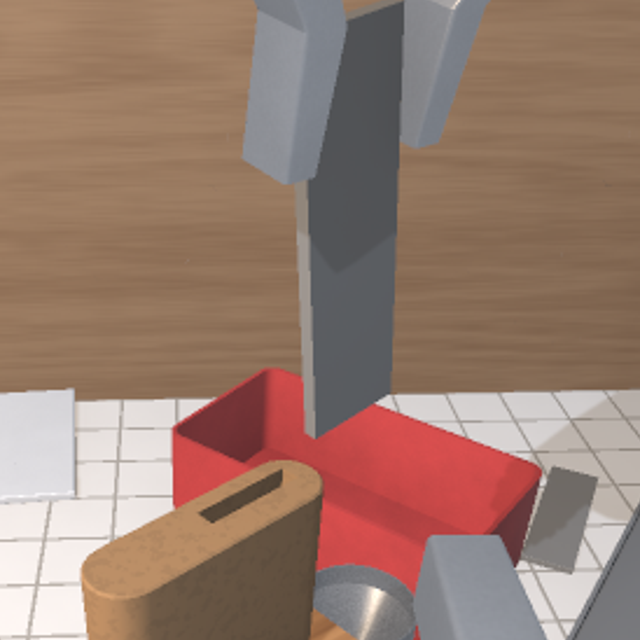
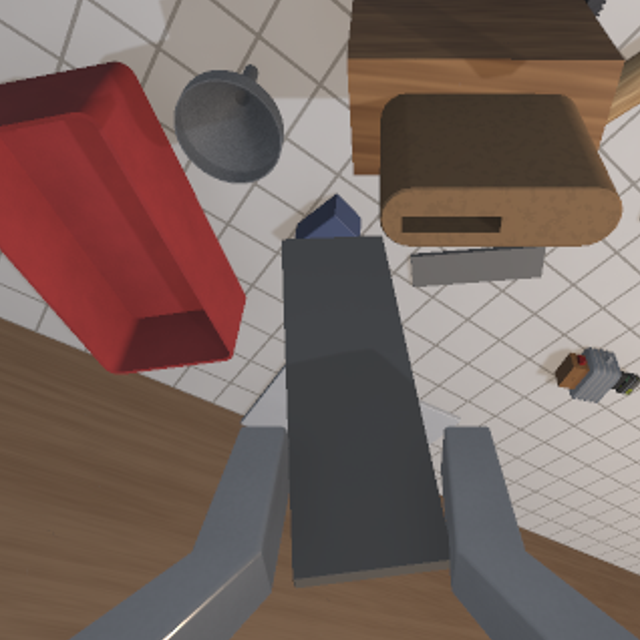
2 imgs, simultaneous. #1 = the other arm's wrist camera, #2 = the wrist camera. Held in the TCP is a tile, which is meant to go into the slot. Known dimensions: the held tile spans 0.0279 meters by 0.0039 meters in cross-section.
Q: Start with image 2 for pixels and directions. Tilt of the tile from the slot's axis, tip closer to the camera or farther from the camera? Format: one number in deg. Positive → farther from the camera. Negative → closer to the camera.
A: 0

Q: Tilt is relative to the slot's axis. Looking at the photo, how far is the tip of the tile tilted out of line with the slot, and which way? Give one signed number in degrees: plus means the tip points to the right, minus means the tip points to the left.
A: -8°

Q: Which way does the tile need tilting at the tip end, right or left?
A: Right

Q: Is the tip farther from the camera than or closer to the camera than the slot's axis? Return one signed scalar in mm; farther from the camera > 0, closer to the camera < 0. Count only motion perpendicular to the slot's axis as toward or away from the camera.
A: -2.2

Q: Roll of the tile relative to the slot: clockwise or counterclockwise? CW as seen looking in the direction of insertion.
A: Clockwise

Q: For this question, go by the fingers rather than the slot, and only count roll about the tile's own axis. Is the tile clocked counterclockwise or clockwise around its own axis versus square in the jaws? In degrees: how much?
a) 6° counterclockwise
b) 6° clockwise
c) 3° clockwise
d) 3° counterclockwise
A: c
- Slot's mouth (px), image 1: [248, 494]
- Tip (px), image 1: [348, 413]
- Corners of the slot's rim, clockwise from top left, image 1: [197, 513], [282, 468], [297, 477], [212, 523]
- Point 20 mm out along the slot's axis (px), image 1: [251, 427]
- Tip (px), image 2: [332, 242]
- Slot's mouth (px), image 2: [451, 224]
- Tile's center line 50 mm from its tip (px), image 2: [349, 376]
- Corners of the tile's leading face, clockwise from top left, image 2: [281, 238], [382, 234], [381, 246], [282, 250]
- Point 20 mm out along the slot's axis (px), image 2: [456, 267]
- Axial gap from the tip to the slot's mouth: 11.0 mm
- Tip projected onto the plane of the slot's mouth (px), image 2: [334, 220]
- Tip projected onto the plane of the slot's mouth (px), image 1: [345, 447]

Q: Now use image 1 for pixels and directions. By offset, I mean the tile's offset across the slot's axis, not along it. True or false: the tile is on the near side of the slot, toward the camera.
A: False

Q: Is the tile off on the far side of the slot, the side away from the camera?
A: Yes

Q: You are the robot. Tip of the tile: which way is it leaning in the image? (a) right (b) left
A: a

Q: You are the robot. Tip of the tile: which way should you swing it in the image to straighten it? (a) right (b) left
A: b
